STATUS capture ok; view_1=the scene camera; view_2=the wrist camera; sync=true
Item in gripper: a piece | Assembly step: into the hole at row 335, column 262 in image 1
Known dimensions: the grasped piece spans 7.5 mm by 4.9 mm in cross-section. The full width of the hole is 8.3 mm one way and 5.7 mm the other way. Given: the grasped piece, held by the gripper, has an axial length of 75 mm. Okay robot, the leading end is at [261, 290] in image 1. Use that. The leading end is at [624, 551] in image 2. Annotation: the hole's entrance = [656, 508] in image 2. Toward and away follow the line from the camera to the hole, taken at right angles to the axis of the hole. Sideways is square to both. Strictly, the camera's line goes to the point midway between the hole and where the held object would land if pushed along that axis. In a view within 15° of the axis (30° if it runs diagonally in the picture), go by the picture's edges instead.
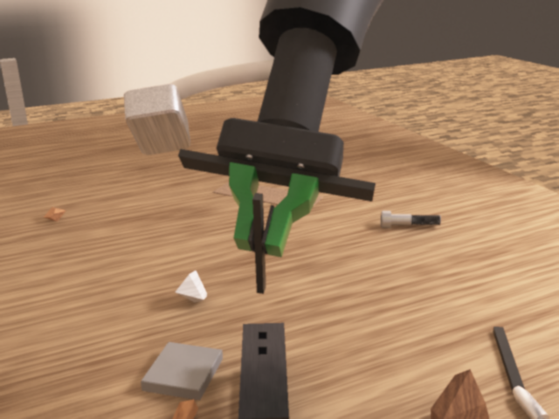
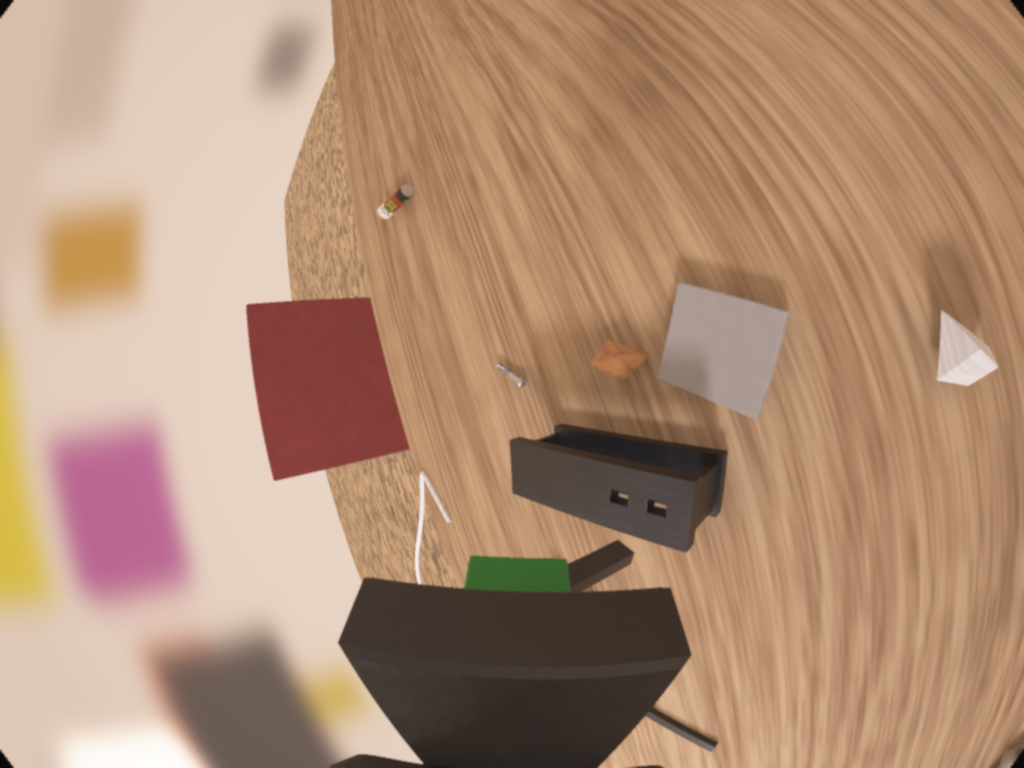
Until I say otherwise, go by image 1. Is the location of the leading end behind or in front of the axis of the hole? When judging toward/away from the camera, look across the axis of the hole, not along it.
behind
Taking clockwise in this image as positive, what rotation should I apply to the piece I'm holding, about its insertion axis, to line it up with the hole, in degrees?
-13°
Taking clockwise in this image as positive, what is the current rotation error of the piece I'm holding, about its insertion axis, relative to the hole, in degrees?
+13°
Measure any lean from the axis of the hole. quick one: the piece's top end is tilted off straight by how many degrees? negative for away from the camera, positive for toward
+10°
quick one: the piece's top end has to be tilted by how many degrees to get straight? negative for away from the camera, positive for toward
-10°
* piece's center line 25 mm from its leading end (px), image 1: [260, 260]
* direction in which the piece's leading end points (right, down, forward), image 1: [0.01, 0.82, 0.57]
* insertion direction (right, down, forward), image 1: [0.01, 0.91, 0.41]
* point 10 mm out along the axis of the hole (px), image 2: [643, 518]
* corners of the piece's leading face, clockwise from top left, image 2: [617, 539], [634, 552], [630, 564], [614, 550]
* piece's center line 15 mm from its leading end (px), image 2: [588, 570]
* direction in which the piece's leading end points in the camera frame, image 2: [0.85, -0.11, 0.52]
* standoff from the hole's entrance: 32.3 mm
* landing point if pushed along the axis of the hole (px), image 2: [670, 512]
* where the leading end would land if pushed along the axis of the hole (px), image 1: [262, 330]
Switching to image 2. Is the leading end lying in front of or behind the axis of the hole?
in front
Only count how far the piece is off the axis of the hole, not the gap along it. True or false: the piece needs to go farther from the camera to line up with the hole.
True
